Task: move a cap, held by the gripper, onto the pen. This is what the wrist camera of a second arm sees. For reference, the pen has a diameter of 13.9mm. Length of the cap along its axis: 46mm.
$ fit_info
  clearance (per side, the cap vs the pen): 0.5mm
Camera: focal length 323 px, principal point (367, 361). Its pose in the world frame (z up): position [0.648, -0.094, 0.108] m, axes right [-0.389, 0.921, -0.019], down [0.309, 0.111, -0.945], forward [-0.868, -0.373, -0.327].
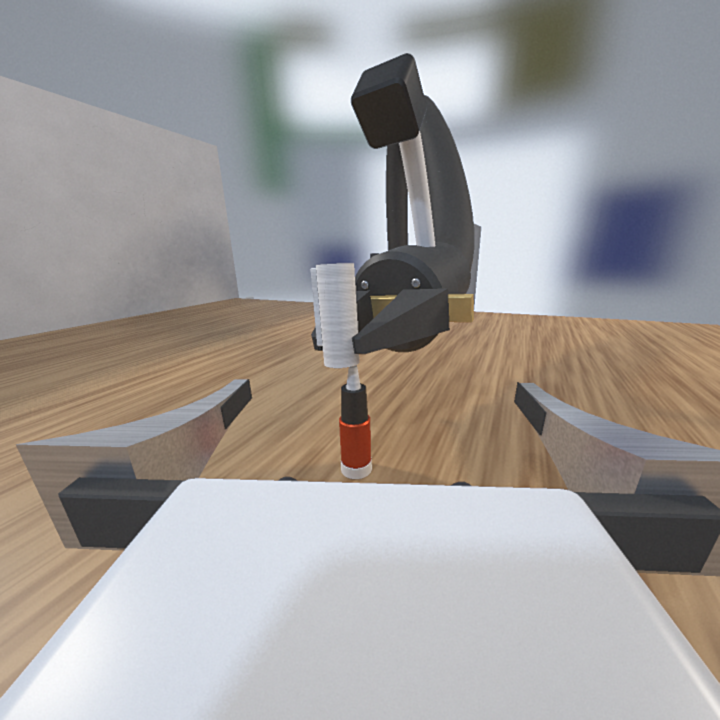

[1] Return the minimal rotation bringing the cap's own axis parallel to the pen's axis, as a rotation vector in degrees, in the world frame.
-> [-3, 3, 0]

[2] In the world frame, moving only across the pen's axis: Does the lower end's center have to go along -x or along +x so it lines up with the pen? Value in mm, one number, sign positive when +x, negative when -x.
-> -1

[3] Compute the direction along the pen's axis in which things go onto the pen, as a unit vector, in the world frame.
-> [0.00, 0.00, -1.00]

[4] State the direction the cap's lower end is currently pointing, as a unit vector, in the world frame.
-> [0.06, 0.06, -1.00]

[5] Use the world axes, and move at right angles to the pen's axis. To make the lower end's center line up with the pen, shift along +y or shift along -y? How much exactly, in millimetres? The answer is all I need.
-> +y, 5 mm

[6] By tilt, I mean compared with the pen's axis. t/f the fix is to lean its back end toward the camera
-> true

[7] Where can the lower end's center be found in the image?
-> (342, 363)

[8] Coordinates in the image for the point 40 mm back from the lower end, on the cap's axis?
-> (335, 278)

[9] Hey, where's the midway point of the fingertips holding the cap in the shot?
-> (335, 344)

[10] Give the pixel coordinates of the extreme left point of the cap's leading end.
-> (324, 364)

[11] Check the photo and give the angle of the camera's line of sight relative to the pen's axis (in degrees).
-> 70 deg

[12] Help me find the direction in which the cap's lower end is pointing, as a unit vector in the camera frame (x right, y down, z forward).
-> [0.05, 0.97, 0.26]

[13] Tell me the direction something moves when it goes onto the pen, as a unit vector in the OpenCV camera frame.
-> [0.02, 0.94, 0.33]

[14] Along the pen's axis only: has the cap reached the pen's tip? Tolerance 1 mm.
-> Yes

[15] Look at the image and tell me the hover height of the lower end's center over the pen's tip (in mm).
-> 1 mm

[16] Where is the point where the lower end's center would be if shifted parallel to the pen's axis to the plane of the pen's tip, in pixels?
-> (342, 365)

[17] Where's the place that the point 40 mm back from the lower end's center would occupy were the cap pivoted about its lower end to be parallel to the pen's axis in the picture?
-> (337, 278)
